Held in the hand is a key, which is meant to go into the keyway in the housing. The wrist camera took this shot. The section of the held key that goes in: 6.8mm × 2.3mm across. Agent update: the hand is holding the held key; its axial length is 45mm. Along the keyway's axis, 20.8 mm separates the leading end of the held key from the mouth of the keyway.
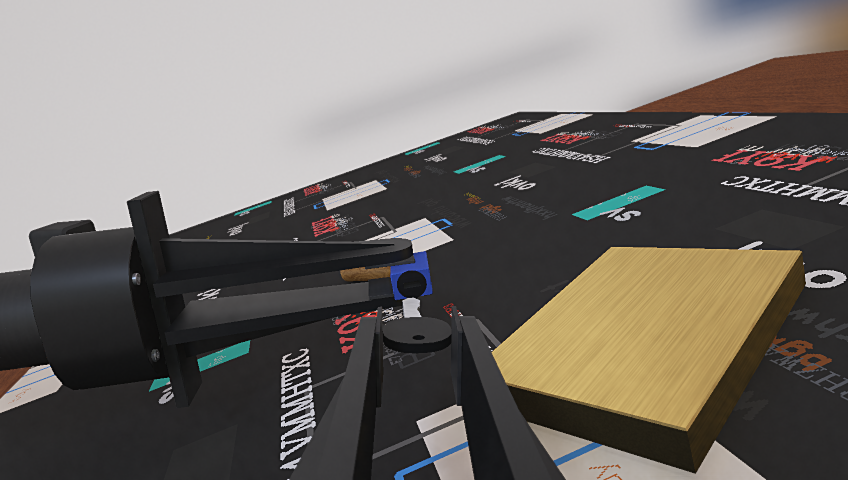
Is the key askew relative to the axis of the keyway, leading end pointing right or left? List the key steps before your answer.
Leading end at [410, 300]
30 mm back along its center line: [416, 330]
If it were straight, that would be at [412, 333]
The difference has a component of 3.7 px right
At about 2.97 px/mm, that's 3.7 / 2.97 = 1.2 mm
Its back end leans asin(1.2 / 30) = 2° that way, so its leading end points left
Answer: Left
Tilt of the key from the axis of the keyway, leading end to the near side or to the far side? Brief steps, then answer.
Leading end at [410, 300]
30 mm back along its center line: [416, 330]
If it were straight, that would be at [412, 333]
The difference has a component of 2.7 px to the near side
At about 2.73 px/mm, that's 2.7 / 2.73 = 1.0 mm
Its back end leans asin(1.0 / 30) = 2° that way, so its leading end points to the far side
Answer: Far side
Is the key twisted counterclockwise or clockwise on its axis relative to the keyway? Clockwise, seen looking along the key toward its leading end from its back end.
Clockwise
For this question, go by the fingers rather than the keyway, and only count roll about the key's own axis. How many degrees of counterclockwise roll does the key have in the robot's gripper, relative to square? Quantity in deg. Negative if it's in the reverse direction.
0
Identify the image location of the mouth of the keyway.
[411, 284]
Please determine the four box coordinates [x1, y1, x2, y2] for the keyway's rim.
[403, 280, 420, 288]
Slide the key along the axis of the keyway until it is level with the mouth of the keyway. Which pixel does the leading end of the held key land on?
[409, 282]
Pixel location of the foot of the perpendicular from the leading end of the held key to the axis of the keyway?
[413, 302]
